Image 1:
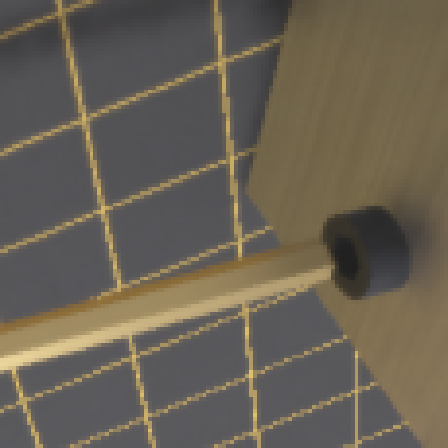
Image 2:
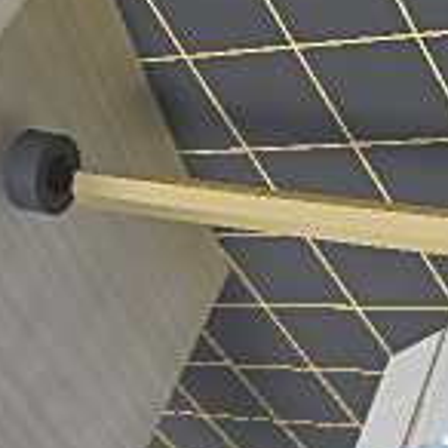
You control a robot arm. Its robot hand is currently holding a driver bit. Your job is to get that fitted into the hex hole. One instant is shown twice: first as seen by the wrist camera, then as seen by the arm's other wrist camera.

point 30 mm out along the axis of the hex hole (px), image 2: (286, 213)
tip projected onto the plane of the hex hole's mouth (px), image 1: (348, 251)

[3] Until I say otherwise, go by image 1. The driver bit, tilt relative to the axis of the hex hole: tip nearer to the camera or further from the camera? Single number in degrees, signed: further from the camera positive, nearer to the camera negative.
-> -2
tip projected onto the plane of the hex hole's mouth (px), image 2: (61, 181)

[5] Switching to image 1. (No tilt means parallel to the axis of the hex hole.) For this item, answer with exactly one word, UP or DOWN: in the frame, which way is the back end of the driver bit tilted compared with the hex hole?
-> DOWN

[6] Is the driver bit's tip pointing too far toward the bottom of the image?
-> No

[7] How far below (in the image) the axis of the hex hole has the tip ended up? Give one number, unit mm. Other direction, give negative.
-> -1

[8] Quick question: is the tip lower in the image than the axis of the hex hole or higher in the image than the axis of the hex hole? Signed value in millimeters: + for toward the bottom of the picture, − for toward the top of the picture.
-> -1
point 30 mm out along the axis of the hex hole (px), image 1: (86, 321)

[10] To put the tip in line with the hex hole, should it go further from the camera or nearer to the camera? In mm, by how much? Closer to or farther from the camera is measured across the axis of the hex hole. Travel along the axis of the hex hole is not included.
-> 1 mm further

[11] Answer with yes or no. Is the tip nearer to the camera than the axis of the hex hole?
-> yes
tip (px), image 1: (324, 257)
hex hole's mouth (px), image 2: (58, 175)
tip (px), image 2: (81, 185)
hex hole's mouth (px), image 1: (345, 257)
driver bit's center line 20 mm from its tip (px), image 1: (150, 306)

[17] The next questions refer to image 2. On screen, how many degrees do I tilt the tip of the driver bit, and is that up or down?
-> 2°, up
